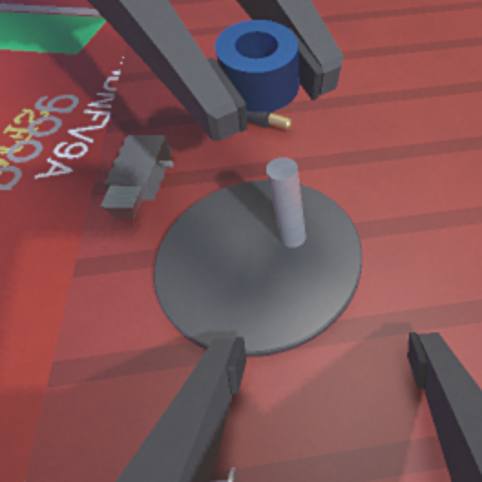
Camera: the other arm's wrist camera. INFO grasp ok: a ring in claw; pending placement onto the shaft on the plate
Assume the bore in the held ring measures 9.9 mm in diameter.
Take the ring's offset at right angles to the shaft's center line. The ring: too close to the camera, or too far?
Too far

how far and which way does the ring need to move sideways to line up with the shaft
1.6 mm right

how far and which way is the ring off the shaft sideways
1.6 mm left

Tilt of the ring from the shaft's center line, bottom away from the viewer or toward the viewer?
Away
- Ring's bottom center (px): (262, 87)
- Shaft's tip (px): (281, 168)
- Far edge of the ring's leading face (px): (258, 62)
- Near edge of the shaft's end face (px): (283, 179)
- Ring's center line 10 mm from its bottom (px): (257, 50)
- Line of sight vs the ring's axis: 51°
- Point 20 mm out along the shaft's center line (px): (272, 111)
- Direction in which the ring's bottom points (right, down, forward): [-0.04, 0.46, 0.89]
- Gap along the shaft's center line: 25.2 mm
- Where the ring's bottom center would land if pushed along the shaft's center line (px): (275, 162)
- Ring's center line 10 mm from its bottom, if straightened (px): (255, 47)
